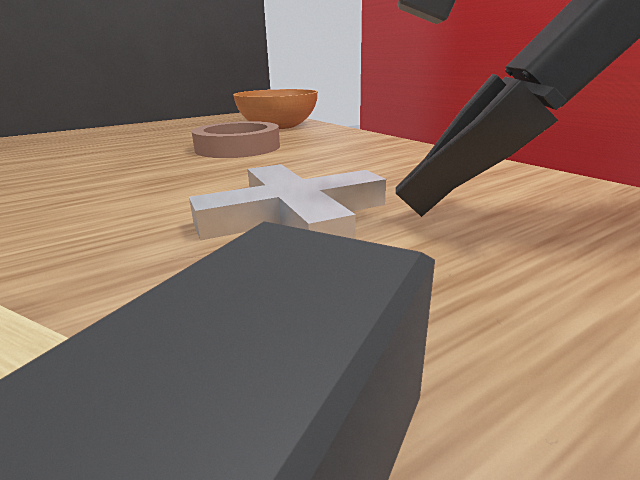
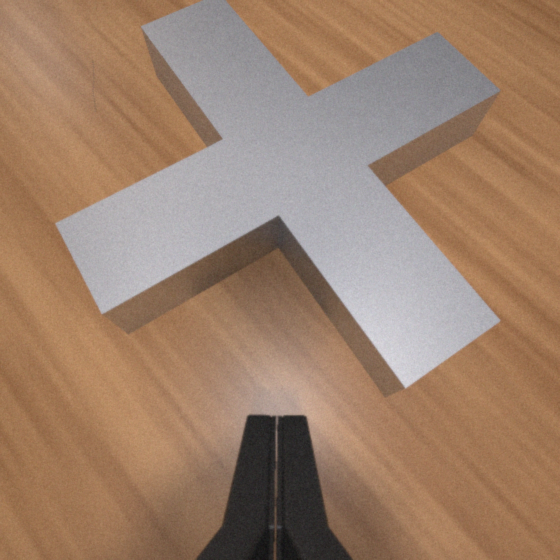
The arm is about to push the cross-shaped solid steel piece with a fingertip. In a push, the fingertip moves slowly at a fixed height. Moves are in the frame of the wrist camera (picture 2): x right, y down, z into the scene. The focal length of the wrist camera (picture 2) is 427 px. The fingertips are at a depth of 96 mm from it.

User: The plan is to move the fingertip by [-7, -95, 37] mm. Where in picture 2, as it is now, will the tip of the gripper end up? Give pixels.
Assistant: [256, 104]

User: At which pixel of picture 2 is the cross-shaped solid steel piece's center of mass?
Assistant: [293, 173]

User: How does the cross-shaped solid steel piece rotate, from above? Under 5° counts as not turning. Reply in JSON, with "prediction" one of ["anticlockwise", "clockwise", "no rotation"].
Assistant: {"prediction": "clockwise"}
